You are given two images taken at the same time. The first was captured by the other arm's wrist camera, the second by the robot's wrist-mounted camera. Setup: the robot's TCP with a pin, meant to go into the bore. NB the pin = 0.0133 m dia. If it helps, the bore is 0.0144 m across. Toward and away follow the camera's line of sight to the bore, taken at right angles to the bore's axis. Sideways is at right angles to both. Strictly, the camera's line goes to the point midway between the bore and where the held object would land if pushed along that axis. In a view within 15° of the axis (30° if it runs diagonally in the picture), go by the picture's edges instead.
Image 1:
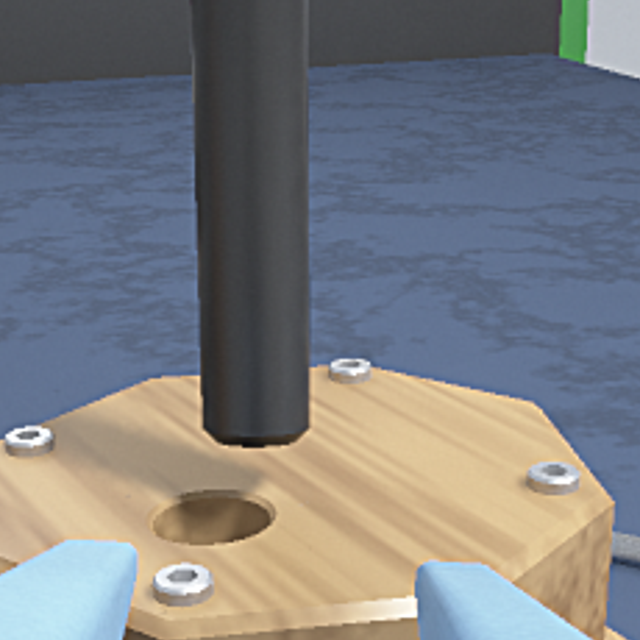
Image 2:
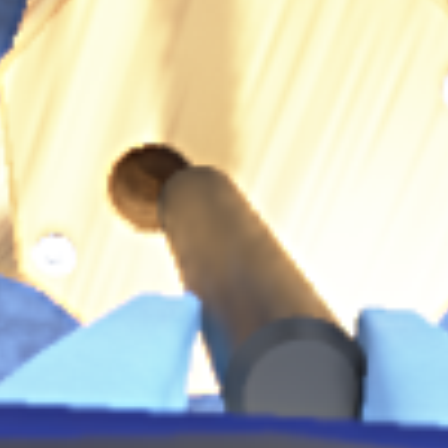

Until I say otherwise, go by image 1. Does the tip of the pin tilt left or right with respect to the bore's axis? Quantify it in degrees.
3 degrees left
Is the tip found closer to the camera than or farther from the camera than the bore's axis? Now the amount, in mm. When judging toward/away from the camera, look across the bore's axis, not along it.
5 mm farther
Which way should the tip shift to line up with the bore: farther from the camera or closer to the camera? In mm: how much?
5 mm closer
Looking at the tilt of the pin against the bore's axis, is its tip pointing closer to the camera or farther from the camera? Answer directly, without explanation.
Closer
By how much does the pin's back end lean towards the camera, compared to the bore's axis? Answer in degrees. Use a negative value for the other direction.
-12
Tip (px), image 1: (256, 440)
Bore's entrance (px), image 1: (211, 516)
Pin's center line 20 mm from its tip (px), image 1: (253, 273)
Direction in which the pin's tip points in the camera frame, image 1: [0.00, 0.96, 0.26]
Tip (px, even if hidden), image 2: (199, 206)
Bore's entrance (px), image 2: (151, 188)
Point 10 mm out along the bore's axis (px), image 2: (144, 207)
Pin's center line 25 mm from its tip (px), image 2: (217, 239)
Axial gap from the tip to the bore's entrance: 7 mm
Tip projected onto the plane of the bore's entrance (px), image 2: (203, 192)
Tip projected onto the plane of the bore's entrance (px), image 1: (259, 494)
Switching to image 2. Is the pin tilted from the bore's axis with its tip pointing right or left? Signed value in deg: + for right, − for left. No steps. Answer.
-8
